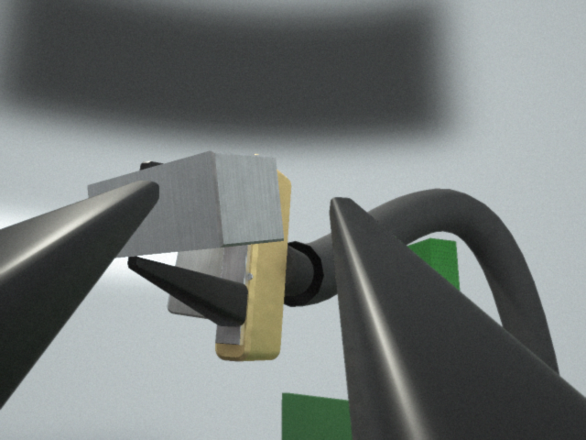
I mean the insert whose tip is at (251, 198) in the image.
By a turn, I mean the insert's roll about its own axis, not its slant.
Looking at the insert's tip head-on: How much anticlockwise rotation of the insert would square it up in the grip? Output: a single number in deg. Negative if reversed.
-14
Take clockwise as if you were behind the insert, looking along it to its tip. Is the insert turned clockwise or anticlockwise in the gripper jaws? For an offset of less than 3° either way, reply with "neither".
Clockwise
